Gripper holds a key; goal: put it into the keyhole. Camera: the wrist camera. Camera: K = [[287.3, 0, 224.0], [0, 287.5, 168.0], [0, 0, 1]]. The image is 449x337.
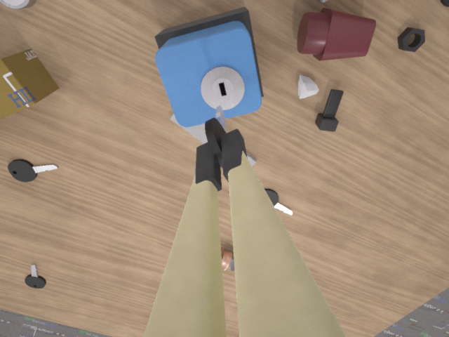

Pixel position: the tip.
(219,107)

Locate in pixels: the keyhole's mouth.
(222,89)

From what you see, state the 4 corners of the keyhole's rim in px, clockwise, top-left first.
(218,83), (223,82), (226,95), (221,96)

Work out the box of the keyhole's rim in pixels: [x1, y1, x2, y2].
[218, 82, 226, 96]

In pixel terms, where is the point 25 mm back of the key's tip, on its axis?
(221,131)

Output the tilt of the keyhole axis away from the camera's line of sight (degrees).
17 degrees

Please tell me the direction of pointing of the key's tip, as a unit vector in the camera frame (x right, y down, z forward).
[-0.05, -0.63, 0.77]

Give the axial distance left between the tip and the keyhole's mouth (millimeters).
21.4 mm

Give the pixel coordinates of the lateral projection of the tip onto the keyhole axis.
(222,101)

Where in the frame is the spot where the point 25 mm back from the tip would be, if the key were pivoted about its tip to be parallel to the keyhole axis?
(218,126)

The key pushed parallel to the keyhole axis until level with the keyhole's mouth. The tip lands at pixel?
(219,95)

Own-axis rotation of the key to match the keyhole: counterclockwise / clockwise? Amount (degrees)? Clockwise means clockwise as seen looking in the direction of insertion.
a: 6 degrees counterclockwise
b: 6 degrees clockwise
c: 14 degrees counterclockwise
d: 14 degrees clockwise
d

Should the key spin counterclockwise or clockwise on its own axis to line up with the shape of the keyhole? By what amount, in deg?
clockwise, 14 degrees

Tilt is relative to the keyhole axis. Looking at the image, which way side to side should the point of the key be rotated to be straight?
Right

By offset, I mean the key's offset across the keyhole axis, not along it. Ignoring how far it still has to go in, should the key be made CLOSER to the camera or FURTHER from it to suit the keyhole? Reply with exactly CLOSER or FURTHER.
CLOSER

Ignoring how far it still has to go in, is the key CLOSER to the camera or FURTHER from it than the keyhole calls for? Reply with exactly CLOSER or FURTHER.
FURTHER

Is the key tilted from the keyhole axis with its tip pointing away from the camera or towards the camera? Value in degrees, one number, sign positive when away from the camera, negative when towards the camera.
-7
